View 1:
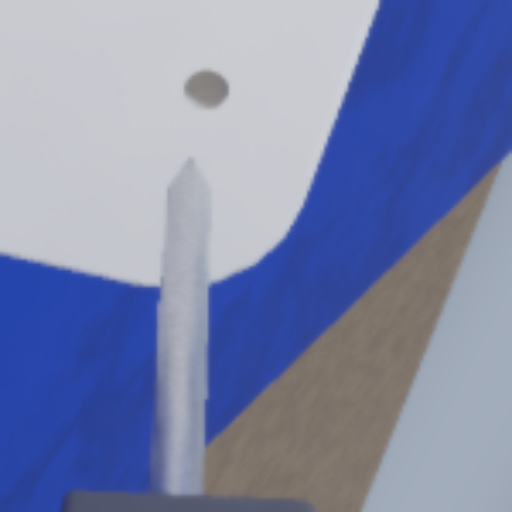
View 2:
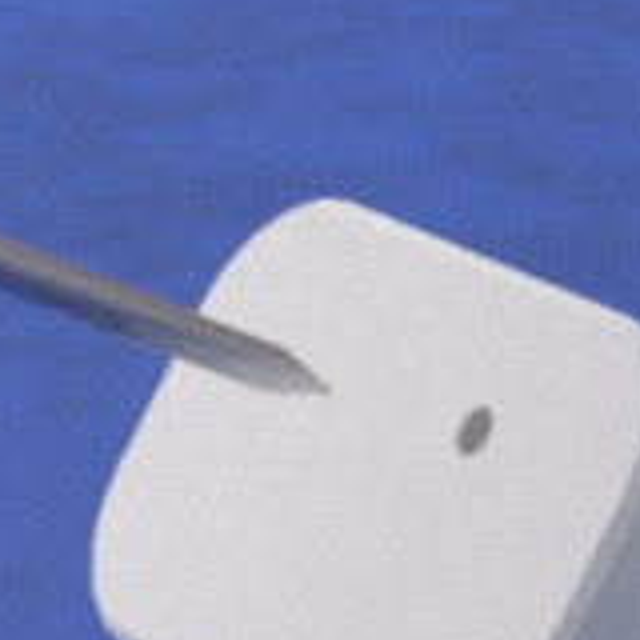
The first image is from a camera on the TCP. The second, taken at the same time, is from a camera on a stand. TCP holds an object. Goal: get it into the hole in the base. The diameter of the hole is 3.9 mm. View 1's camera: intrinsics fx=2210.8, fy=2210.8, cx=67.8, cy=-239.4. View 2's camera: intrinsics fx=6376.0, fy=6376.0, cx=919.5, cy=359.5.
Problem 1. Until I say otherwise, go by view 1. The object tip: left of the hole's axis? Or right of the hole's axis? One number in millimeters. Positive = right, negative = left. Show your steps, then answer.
Tip at [190, 159], hole at [206, 90]
Gap along the axis ≈ 12.2 mm
Pushed straight in, it lands at [180, 81]
Its miss has a component of 23.9 px left
Scale that way ≈ 11.81 px/mm
Offset = 23.9 / 11.81 = 2.0 mm
Answer: -2.0
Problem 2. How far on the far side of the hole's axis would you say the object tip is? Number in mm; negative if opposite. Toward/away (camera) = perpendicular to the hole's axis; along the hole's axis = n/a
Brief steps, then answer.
View 1: tip at [190, 159], hole at [206, 90]
View 2: tip at [330, 391], hole at [474, 431]
Let g be the gap along the axis, d the offset away from view 1's camera, and s the offset to the right in view 1
s ≈ -2.0 mm
In view 1 it looks 5.2 mm out along the axis: 0.51 g + 0.86 d + 0.01 s = 5.2
In view 2 it looks 10.2 mm out along the axis: 0.84 g - 0.49 d + 0.24 s = 10.2
Solving: g = 12.1 mm, d = -1.1 mm
Answer: -1.1
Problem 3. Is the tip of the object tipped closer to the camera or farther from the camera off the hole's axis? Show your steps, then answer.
Tip at [190, 159]
30 mm back along its center line: [179, 392]
If it were straight, that would be at [222, 400]
The difference has a component of 11.8 px closer to the camera
At about 12.26 px/mm, that's 11.8 / 12.26 = 1.0 mm
Its tail end leans asin(1.0 / 30) = 2° that way, so its tip points farther from the camera
Answer: farther
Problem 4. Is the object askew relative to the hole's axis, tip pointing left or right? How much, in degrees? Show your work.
Tip at [190, 159]
30 mm back along its center line: [179, 392]
If it were straight, that would be at [222, 400]
The difference has a component of 41.2 px left
At about 14.94 px/mm, that's 41.2 / 14.94 = 2.8 mm
Its tail end leans asin(2.8 / 30) = 5° that way, so its tip points right
Answer: right, 5°
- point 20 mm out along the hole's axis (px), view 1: [226, 223]
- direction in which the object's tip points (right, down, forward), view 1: [0.08, -0.35, 0.93]
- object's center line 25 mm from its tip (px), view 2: [39, 278]
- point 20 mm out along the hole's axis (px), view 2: [261, 318]
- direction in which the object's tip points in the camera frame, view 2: [0.73, 0.31, 0.61]
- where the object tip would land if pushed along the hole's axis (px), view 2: [458, 459]
